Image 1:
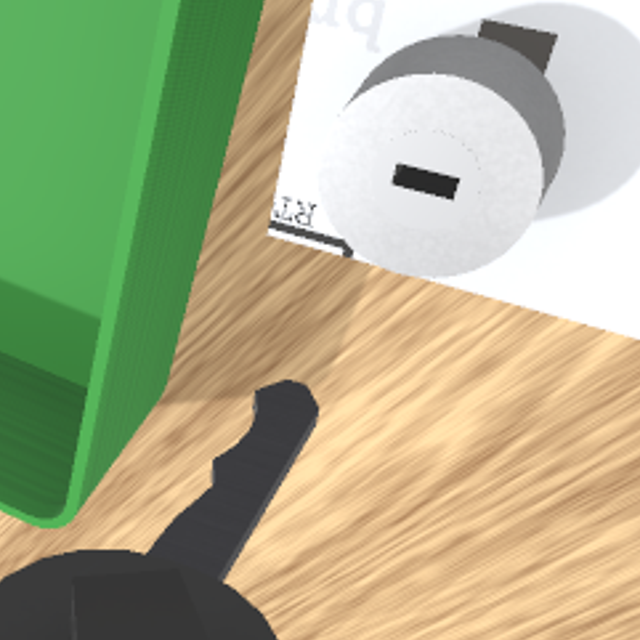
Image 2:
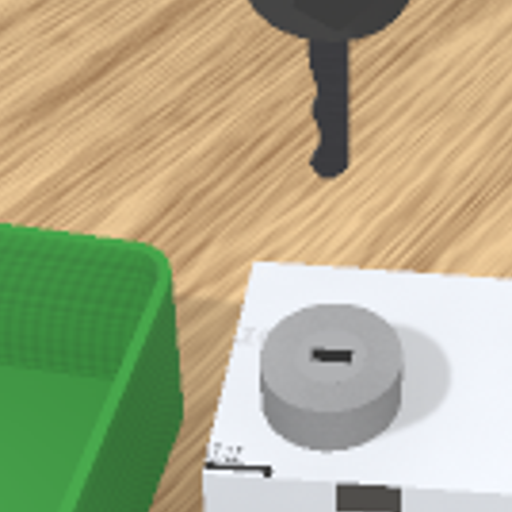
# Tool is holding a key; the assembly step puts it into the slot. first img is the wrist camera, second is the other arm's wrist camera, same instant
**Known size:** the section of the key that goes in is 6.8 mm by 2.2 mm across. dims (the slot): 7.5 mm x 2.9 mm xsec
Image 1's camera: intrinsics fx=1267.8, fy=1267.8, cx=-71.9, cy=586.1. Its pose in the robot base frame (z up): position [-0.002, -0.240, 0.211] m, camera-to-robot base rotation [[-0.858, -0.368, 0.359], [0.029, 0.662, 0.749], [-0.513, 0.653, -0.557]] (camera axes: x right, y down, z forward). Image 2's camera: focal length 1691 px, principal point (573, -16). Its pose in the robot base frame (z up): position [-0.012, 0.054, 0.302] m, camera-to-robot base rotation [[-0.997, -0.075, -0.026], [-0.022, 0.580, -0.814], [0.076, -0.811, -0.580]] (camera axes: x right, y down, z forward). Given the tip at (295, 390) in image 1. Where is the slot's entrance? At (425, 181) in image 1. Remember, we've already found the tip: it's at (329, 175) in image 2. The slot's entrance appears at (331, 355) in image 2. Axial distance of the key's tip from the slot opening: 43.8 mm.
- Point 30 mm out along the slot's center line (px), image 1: (341, 316)
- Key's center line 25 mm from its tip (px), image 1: (196, 547)
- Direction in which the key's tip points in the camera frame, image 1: [0.51, -0.64, 0.57]
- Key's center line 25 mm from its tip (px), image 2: (328, 55)
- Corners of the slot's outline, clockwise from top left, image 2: (312, 348), (353, 351), (351, 363), (309, 360)
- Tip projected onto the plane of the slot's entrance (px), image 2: (331, 356)
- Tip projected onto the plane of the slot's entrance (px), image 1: (424, 181)
